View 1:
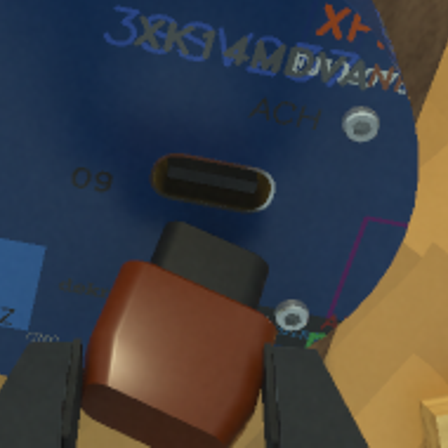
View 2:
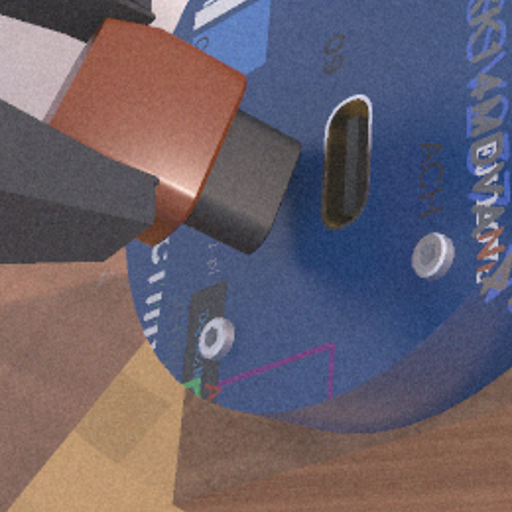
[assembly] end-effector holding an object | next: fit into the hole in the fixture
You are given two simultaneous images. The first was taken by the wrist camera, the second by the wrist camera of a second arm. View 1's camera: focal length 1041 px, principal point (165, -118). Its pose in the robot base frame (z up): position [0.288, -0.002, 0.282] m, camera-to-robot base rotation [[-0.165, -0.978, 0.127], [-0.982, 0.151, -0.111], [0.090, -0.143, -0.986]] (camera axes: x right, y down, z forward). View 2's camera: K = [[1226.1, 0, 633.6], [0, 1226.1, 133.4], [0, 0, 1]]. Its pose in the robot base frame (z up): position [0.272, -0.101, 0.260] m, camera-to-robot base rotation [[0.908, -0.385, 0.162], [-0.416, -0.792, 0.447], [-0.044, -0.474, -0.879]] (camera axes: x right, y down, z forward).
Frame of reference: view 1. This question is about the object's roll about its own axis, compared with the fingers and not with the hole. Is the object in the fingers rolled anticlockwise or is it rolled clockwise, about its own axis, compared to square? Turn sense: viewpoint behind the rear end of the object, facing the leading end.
Clockwise

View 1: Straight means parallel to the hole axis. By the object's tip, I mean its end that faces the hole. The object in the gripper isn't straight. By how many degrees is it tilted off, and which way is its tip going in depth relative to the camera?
10.3°, tip toward the camera

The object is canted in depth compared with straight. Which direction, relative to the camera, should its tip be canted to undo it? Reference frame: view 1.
Away from the camera

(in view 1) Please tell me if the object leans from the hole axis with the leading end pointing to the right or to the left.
Right

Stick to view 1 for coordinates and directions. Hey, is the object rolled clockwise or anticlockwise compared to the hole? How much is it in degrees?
Clockwise, 2.0°

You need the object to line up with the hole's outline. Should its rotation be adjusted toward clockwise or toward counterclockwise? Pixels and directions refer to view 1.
It should be adjusted toward counterclockwise.

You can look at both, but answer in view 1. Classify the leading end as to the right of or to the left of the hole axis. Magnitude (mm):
Right, 0.3 mm

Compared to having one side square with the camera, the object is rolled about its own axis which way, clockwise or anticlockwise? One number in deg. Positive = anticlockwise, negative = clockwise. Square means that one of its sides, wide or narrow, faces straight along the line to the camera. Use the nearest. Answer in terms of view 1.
-1.7

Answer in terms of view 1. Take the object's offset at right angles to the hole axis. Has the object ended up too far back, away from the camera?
Yes

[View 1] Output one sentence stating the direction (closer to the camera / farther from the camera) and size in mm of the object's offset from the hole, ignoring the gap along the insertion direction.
The object is 10.3 mm farther from the camera.
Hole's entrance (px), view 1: (212, 183)
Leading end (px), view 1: (215, 249)
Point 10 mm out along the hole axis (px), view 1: (213, 231)
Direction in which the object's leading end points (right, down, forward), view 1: [0.33, -0.54, 0.77]
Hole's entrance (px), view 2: (346, 161)
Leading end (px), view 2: (275, 197)
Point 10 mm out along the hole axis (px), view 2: (284, 133)
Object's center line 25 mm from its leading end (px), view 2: (89, 102)
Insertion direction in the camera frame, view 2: [0.58, 0.35, 0.73]
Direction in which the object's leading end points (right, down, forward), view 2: [0.76, 0.48, 0.44]
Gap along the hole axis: 2.8 mm
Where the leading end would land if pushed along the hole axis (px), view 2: (292, 204)
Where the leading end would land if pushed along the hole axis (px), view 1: (215, 236)

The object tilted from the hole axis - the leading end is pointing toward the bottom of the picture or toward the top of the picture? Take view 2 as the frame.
Down

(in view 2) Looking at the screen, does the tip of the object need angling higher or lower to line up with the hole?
Higher
